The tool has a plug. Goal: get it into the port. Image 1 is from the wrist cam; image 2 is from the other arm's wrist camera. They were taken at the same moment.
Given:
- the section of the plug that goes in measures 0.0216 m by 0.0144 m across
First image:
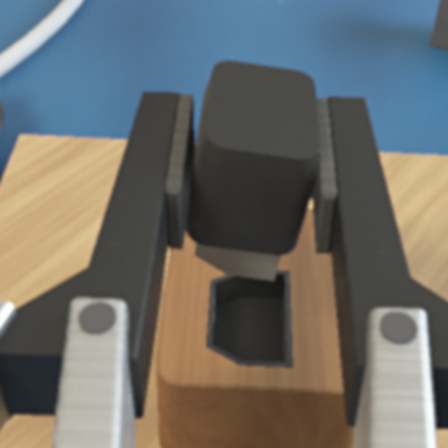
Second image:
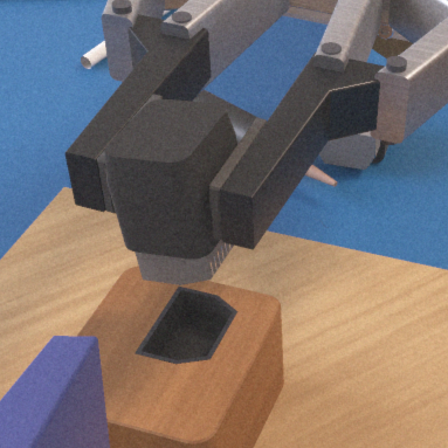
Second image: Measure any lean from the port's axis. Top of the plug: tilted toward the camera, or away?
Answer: Away

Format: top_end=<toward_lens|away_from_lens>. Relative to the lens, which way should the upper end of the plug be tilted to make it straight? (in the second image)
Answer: top_end=toward_lens

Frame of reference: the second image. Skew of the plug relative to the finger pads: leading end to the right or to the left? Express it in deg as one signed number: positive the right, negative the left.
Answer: 8

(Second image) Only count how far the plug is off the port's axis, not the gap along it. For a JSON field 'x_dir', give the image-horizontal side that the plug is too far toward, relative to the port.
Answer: right

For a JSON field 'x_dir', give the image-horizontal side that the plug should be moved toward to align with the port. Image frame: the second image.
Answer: left

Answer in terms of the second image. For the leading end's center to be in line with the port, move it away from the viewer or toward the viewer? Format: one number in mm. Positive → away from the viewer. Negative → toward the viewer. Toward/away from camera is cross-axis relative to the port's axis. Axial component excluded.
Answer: 2

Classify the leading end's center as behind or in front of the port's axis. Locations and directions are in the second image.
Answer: in front

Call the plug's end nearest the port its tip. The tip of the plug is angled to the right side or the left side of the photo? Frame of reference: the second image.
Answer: It is angled to the right side.

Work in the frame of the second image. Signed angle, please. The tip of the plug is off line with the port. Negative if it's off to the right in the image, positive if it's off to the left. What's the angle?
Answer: -5°
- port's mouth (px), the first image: x=249, y=314
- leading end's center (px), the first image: x=235, y=230
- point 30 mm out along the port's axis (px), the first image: x=258, y=208
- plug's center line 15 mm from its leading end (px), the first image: x=248, y=172
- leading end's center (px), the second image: x=195, y=254
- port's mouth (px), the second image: x=190, y=326
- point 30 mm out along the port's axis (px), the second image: x=176, y=225
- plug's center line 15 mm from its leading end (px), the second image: x=181, y=195
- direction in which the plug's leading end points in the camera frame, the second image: [0.08, 0.73, 0.68]
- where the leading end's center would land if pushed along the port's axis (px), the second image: x=204, y=332
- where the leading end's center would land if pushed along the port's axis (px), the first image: x=231, y=310

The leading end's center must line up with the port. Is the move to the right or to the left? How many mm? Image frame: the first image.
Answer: 4 mm right

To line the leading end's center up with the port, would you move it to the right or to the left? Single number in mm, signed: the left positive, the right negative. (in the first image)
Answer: -4
